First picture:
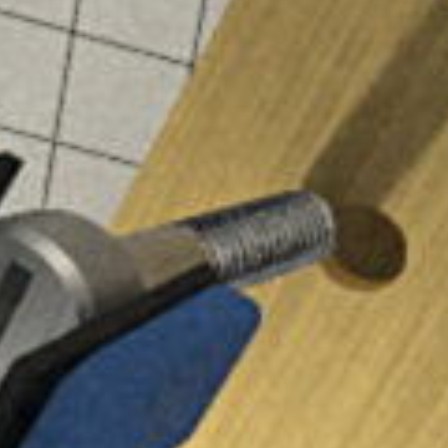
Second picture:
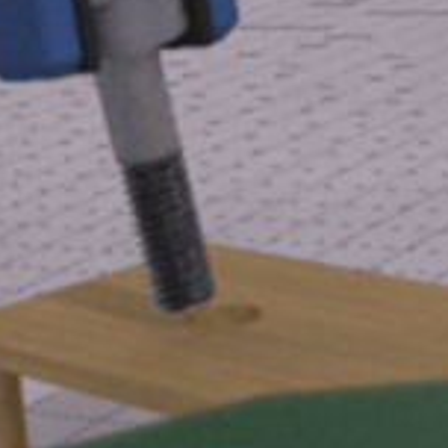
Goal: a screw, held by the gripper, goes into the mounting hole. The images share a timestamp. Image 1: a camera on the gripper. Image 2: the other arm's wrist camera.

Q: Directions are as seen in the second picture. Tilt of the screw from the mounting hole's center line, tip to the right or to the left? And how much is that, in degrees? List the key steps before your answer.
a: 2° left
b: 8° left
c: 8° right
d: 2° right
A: Tip at (185, 302)
30 mm back along its center line: (125, 58)
If it were straight, that would be at (162, 46)
The difference has a component of 37.8 px to the left
At about 8.93 px/mm, that's 37.8 / 8.93 = 4.2 mm
Its back end leans asin(4.2 / 30) = 8° that way, so its tip points to the right
Final answer: c

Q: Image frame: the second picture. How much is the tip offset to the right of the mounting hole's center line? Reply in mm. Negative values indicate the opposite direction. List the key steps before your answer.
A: Tip at (185, 302), mounting hole at (223, 316)
Gap along the axis ≈ 3.1 mm
Pushed straight in, it lands at (187, 327)
Its miss has a component of 36.8 px to the left
Scale that way ≈ 8.53 px/mm
Offset = 36.8 / 8.53 = 4.3 mm
Final answer: -4.3

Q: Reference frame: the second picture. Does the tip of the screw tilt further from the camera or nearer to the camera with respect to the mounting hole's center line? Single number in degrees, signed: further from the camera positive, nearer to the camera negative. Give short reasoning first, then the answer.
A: If it were straight, the screw would be seen about 75° from end-on
It's seen about 69° from end-on
Its back end leans 75 - 69 = 6° nearer to the camera, so its tip points further from the camera
Final answer: 6

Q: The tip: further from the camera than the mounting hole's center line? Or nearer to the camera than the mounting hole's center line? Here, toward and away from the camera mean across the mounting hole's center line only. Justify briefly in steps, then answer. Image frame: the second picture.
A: The second picture: tip at (185, 302), mounting hole at (223, 316)
The first picture: tip at (300, 227), mounting hole at (361, 248)
Let g be the gap along the axis, d the offset away from the second picture's camera, and s the offset to the right in the second picture
s ≈ -4.3 mm
In the second picture it looks 2.0 mm out along the axis: 0.96 g + 0.27 d = 2.0
In the first picture it looks 2.9 mm out along the axis: 0.46 g - 0.83 d + 0.32 s = 2.9
Solving: g = 3.1 mm, d = -3.5 mm
Final answer: nearer
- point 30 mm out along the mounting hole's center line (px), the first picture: (217, 360)
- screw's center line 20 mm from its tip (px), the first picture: (164, 270)
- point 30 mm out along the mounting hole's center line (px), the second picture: (202, 64)
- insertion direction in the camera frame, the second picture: [0.10, 0.96, 0.27]
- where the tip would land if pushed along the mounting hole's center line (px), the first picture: (313, 219)

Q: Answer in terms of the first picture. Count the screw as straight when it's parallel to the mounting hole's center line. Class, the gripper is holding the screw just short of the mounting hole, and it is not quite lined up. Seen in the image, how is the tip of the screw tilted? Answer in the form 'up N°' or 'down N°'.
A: down 6°

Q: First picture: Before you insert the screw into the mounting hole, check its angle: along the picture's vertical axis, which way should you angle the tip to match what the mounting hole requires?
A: Up

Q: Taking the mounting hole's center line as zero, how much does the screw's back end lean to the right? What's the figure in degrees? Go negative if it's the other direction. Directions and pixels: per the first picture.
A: -8

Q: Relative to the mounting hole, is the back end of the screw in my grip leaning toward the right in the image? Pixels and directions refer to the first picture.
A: No
